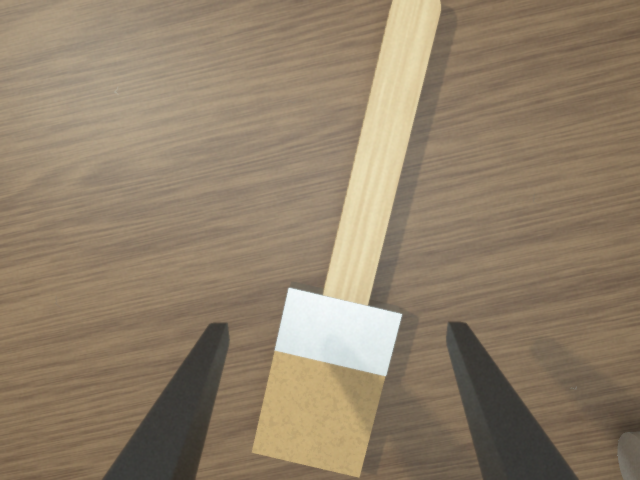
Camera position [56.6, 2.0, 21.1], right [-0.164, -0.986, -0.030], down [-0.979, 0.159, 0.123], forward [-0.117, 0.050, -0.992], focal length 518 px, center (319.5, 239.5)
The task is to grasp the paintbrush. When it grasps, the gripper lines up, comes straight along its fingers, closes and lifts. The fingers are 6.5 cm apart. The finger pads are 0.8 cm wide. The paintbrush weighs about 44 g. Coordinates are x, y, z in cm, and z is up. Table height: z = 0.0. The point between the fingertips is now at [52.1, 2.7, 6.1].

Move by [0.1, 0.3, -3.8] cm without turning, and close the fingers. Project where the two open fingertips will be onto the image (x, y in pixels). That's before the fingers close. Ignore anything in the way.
[240, 300] and [415, 299]

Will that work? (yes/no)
no

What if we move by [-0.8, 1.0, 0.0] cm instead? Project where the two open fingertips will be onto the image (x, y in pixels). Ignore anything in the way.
[200, 362] and [416, 362]

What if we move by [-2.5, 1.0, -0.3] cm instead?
[214, 409] and [423, 410]

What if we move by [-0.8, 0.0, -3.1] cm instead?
[250, 326] and [431, 326]

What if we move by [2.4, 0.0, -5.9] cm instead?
[247, 230] and [407, 229]

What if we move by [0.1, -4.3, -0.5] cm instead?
[368, 301] and [584, 300]

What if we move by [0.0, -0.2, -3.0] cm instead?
[251, 305] and [434, 304]

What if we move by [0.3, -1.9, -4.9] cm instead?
[299, 279] and [467, 278]

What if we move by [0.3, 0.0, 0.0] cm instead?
[226, 320] and [445, 319]
